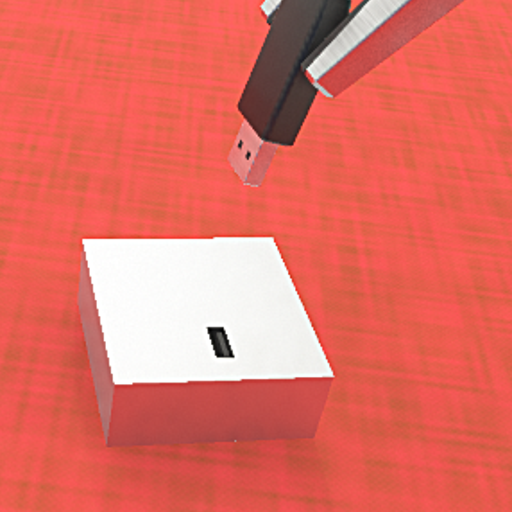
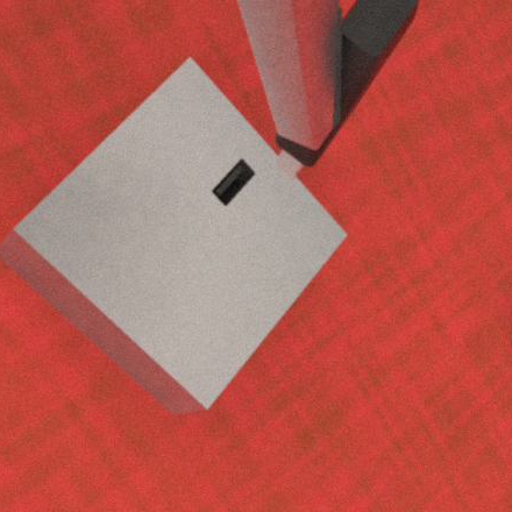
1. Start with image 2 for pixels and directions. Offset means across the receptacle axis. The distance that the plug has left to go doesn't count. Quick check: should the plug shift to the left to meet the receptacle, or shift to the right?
It should shift to the right.
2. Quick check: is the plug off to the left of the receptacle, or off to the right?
It's off to the left.
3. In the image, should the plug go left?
No
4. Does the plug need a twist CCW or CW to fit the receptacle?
It needs a 5° twist CW.
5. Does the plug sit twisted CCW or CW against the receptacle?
It sits twisted 5° CCW.
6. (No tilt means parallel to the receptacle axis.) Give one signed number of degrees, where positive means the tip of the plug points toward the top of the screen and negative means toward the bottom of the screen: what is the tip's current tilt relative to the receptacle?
-6
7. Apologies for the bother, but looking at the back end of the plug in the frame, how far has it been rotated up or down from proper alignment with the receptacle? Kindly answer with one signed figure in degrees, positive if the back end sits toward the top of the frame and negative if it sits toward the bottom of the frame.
+6°
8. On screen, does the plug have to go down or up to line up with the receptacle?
Up
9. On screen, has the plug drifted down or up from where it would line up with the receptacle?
Down
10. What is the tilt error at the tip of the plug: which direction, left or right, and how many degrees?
Right, 14°
